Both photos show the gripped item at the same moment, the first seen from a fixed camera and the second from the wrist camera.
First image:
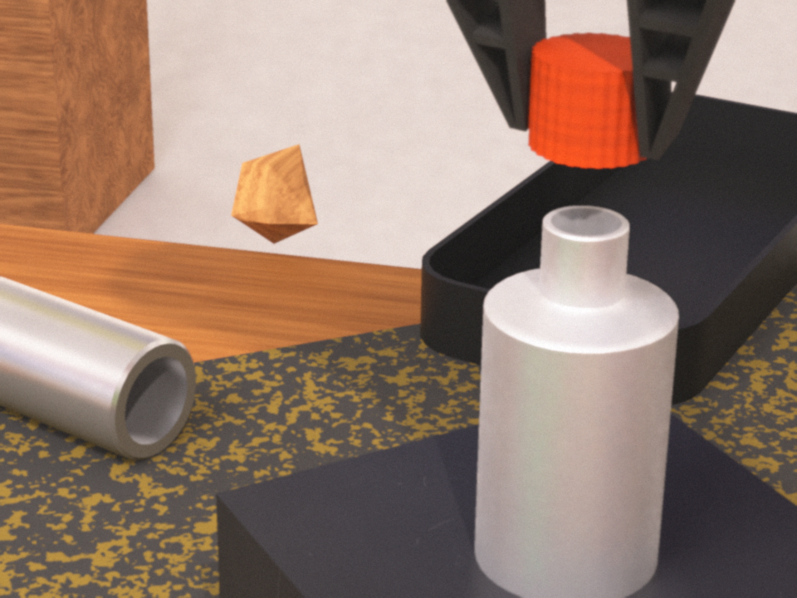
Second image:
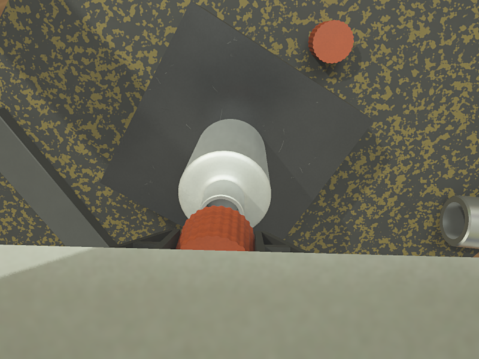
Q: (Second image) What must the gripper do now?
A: It's lined up and straight, so push it straight on.

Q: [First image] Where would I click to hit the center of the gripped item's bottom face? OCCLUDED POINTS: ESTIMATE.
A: [591, 145]

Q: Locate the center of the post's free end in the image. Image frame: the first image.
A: [586, 221]

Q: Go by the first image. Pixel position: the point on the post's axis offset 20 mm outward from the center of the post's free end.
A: [592, 127]

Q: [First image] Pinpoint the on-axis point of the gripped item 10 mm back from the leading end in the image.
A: [593, 97]

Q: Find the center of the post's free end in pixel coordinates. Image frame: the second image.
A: [221, 215]

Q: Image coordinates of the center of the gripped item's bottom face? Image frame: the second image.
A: [217, 238]

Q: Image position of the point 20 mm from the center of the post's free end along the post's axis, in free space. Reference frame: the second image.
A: [217, 244]

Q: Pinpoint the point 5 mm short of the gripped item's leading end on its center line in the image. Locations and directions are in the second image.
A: [216, 246]

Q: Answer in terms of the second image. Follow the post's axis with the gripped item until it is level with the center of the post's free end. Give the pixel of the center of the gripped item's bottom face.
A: [221, 215]

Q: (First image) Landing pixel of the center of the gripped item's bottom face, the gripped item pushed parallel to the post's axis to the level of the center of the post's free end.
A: [586, 221]

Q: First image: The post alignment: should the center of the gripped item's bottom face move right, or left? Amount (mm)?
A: 0 mm
